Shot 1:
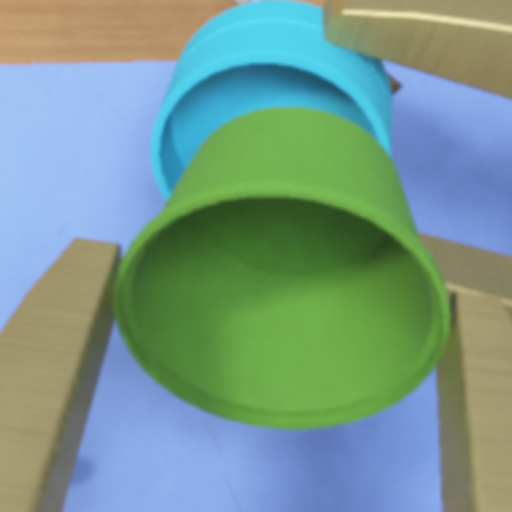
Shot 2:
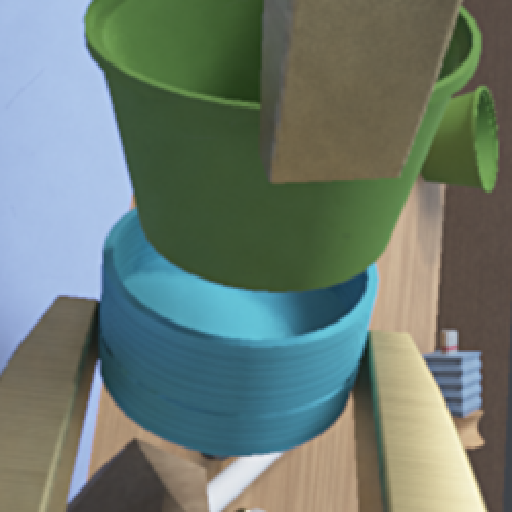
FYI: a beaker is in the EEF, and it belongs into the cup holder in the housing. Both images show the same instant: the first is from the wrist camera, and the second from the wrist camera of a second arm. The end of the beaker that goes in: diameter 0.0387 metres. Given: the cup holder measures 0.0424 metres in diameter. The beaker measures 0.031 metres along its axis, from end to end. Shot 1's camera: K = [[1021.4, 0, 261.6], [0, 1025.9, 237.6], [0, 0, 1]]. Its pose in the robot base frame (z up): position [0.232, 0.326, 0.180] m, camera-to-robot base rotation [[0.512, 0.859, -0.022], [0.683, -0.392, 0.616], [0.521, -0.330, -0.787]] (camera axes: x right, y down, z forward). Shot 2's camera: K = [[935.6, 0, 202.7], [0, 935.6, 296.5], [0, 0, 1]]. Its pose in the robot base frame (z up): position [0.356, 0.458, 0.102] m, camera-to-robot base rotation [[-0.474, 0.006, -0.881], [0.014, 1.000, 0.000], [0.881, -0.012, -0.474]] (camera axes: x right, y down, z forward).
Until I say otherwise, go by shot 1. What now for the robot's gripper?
Tilt the beaker's tail end 4° toward the camera, pivoting on its leading end. Shift the beaker 5 mm left and 2 mm away from the camera. Then guide it straight in.
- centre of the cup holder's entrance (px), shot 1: [269, 164]
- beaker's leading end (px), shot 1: [293, 197]
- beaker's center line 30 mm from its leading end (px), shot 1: [280, 317]
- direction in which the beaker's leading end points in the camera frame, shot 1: [0.09, -0.65, 0.75]
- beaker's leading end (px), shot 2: [265, 215]
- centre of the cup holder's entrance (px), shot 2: [241, 258]
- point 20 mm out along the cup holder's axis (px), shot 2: [256, 150]
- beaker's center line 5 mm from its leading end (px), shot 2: [267, 187]
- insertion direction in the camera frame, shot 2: [-0.09, 0.80, 0.59]
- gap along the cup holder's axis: 12 mm
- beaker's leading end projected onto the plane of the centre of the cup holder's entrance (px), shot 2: [255, 276]
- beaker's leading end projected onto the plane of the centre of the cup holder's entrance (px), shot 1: [298, 161]
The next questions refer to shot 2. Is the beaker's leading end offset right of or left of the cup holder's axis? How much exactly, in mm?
right, 3 mm
